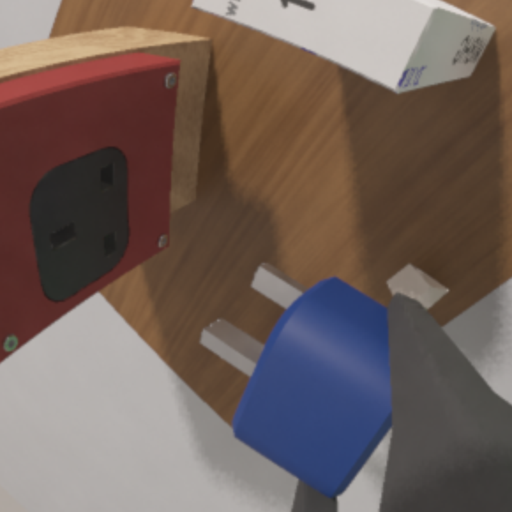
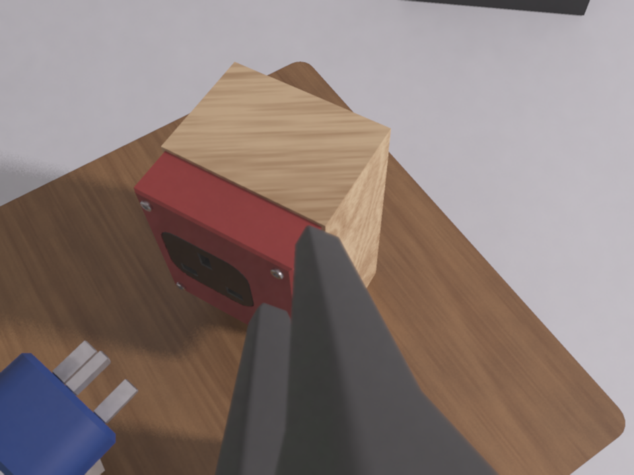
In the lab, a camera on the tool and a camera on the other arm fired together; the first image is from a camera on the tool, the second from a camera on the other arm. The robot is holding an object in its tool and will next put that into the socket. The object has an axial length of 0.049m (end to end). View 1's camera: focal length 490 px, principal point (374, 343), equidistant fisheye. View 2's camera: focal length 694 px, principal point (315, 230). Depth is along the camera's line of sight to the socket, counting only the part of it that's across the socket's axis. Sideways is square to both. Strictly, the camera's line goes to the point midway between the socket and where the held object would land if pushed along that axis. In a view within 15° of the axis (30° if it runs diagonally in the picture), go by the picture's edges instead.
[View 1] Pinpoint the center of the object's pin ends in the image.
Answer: (225, 318)

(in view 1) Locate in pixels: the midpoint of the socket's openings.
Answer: (84, 225)

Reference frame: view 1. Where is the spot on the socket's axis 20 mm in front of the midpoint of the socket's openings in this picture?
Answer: (132, 248)

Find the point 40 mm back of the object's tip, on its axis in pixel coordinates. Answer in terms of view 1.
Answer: (357, 403)

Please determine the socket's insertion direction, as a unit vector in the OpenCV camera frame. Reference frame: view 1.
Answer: [-0.90, -0.41, 0.14]

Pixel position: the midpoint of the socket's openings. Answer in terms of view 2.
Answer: (207, 270)

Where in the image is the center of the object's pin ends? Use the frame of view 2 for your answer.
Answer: (108, 360)

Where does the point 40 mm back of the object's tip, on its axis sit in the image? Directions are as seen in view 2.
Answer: (22, 444)

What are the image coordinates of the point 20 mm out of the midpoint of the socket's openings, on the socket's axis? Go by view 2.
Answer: (177, 311)

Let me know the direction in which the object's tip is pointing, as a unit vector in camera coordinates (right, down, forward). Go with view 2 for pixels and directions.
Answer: [0.64, -0.67, 0.38]

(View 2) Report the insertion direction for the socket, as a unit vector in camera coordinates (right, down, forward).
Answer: [0.51, -0.75, 0.43]

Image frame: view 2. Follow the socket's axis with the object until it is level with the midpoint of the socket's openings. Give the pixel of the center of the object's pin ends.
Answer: (183, 262)

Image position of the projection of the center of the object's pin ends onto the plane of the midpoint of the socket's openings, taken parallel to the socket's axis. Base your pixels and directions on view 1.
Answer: (101, 255)

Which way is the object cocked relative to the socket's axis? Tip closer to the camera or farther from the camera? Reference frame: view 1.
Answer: Closer

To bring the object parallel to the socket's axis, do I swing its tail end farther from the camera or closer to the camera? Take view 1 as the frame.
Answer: Closer

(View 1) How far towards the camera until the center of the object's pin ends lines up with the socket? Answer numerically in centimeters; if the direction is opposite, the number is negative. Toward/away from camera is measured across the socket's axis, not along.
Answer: 1.29

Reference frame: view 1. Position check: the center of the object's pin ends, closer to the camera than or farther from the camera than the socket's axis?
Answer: Farther

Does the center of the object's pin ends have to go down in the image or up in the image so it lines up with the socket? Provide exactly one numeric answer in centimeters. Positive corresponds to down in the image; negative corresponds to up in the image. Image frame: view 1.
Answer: -0.57

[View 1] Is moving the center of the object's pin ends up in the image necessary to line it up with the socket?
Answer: Yes

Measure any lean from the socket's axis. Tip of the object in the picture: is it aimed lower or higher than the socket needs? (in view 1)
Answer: higher

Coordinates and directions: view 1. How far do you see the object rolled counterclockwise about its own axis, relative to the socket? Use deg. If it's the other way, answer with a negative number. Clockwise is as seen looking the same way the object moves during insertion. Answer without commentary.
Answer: -13

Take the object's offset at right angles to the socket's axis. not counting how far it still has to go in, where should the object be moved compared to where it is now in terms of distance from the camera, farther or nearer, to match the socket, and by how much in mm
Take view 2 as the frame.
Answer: nearer, 10.4 mm

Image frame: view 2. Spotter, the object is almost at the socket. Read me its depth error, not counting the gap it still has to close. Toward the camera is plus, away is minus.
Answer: -10.4 mm

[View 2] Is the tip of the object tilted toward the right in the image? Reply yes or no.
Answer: yes

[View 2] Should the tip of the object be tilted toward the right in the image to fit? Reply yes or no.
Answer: no
